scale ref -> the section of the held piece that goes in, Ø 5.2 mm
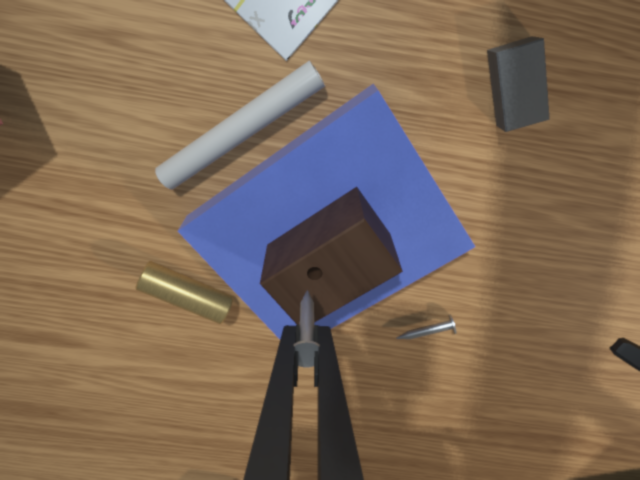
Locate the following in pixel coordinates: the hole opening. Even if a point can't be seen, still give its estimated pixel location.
(314, 273)
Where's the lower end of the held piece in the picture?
(307, 291)
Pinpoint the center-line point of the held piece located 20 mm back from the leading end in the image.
(306, 327)
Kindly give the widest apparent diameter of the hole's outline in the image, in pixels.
16
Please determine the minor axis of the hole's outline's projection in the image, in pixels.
13
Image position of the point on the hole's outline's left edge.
(306, 273)
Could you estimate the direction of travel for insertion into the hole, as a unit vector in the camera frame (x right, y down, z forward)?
[-0.01, -0.46, 0.89]
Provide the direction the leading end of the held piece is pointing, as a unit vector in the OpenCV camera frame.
[-0.01, -0.54, 0.84]
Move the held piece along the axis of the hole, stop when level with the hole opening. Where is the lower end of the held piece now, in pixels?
(307, 274)
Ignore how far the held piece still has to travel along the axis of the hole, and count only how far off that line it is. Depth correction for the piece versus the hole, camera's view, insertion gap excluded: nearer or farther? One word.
nearer
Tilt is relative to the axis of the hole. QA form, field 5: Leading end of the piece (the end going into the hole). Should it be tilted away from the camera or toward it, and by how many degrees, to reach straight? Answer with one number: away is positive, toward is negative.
5°
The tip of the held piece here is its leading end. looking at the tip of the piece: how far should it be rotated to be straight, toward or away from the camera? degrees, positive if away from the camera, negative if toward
+5°
